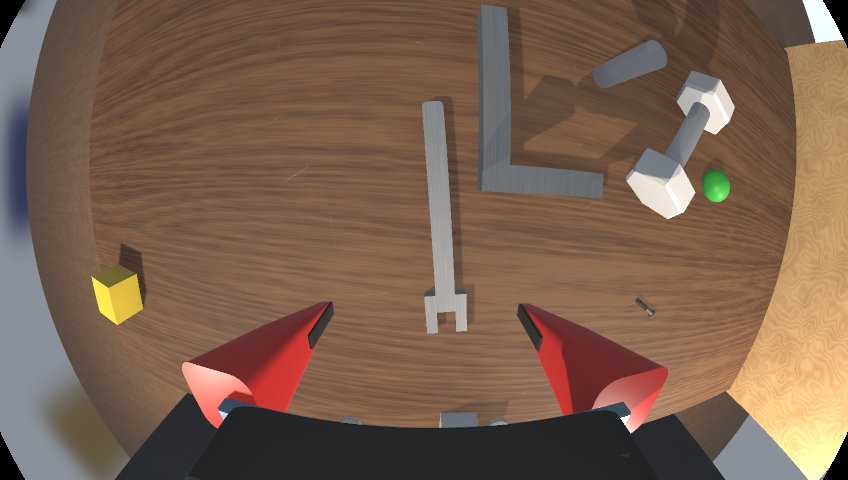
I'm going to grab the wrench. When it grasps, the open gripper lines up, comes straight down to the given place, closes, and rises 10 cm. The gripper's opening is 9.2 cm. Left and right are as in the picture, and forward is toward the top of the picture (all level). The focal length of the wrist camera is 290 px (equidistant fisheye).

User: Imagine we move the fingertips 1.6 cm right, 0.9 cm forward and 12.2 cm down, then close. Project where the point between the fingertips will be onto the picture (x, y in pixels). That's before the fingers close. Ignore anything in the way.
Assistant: (444, 234)

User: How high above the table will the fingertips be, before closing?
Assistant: 0.3 cm

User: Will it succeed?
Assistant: Yes
